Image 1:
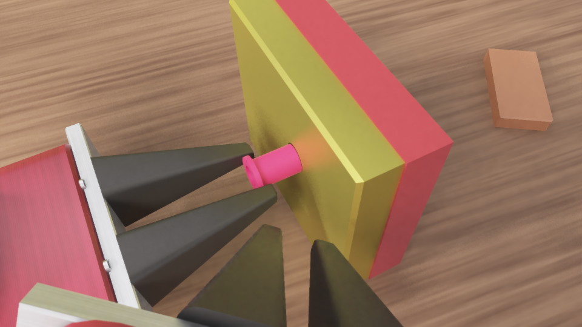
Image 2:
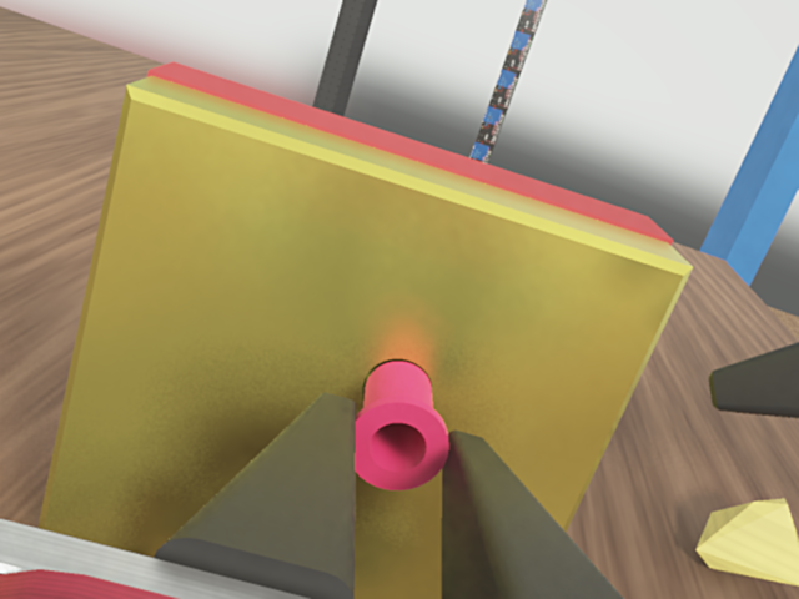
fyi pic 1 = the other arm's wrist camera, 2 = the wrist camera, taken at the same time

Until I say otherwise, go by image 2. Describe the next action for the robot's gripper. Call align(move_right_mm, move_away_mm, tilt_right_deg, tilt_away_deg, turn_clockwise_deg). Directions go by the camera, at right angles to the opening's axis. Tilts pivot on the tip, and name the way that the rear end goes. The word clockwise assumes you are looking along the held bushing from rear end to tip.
align(-0.2, -0.2, 0, 0, 0)
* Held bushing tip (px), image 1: (294, 157)
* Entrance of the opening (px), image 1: (294, 157)
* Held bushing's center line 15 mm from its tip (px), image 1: (260, 172)
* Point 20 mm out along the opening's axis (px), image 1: (248, 177)
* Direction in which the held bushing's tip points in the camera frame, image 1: [0.89, -0.38, 0.25]
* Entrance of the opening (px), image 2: (397, 390)
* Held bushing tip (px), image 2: (398, 391)
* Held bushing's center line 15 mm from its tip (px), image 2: (398, 435)
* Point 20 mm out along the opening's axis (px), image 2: (396, 449)
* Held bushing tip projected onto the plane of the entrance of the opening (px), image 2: (398, 391)
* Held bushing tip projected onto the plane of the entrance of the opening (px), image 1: (295, 157)

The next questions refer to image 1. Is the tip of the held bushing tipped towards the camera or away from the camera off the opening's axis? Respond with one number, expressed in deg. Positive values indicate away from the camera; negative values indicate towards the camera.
0.0
